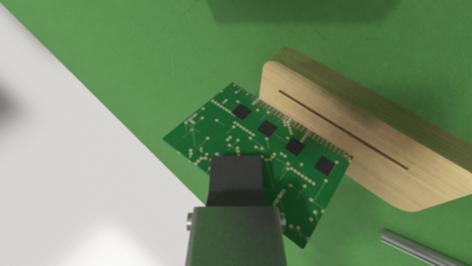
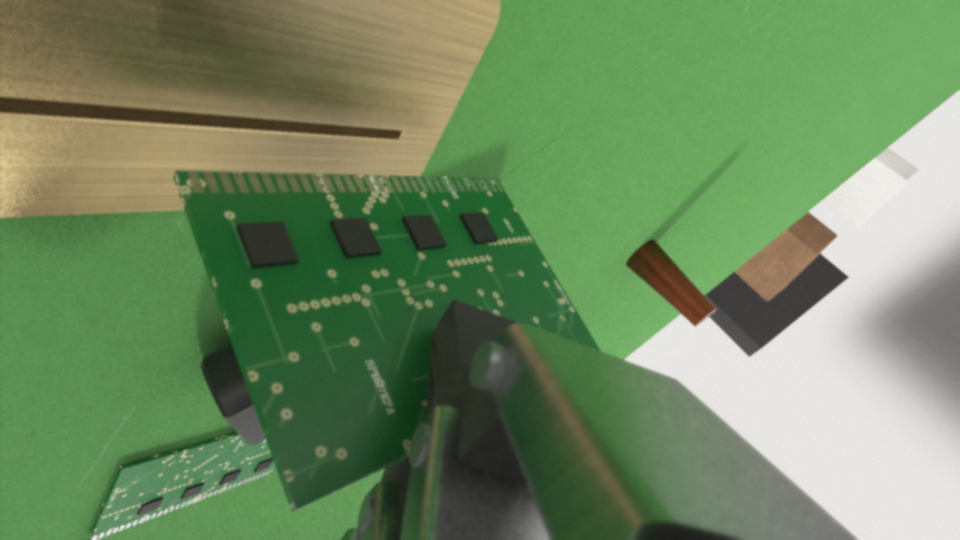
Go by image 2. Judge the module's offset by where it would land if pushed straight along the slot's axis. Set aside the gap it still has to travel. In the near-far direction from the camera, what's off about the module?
It's too far from the camera.
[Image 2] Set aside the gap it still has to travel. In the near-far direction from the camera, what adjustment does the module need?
Move it nearer the camera.
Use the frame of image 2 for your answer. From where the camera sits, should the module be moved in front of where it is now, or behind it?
in front
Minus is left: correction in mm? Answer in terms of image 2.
-13.3 mm
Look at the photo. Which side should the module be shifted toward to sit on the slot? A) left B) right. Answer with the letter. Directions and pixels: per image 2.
A
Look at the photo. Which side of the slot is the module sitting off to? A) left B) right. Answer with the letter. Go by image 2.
B
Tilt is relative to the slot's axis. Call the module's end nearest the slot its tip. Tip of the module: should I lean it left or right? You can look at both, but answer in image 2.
Left.
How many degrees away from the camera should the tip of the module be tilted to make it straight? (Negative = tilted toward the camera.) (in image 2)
7°
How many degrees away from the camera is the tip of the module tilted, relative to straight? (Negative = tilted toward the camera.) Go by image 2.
-7°
